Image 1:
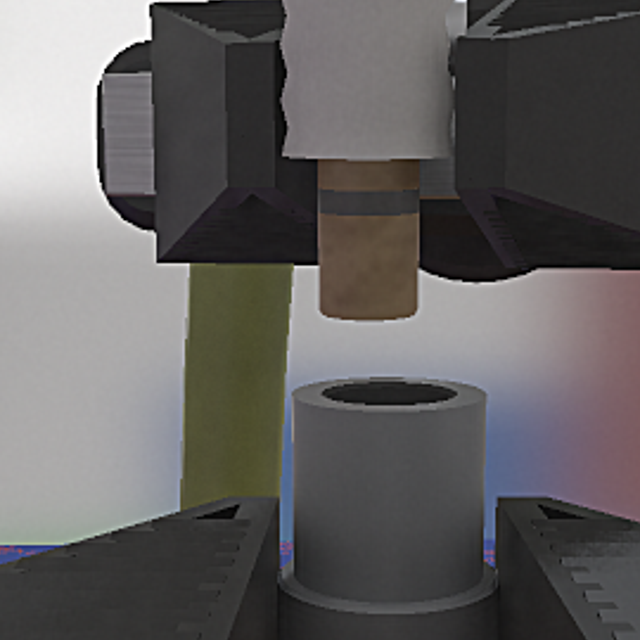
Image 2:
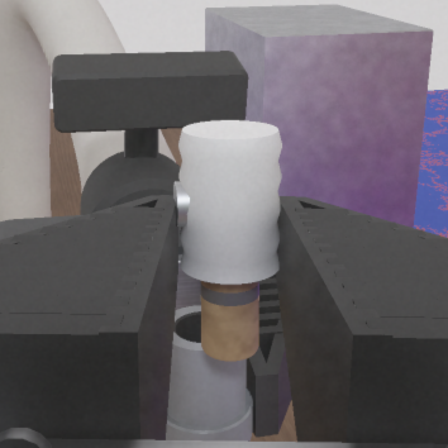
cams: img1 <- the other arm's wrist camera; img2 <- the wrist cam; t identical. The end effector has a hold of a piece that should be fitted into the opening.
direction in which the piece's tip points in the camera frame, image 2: [0.01, 0.98, 0.21]
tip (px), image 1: (368, 312)
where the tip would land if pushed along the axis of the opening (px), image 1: (368, 364)
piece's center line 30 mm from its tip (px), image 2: (230, 180)
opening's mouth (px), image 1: (389, 393)
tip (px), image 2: (229, 347)
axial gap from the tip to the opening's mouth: 5 mm
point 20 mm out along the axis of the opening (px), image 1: (390, 162)

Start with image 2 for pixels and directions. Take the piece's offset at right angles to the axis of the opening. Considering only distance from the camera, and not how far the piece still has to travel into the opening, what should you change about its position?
Move it farther from the camera
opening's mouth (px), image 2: (203, 326)

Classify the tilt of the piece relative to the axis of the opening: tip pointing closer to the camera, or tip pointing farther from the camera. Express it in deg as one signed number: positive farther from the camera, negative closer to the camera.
-3

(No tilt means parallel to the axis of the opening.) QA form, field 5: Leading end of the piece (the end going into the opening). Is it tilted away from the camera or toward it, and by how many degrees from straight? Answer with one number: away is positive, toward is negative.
-3°
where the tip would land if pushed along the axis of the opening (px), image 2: (229, 373)
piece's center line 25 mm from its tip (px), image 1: (368, 53)
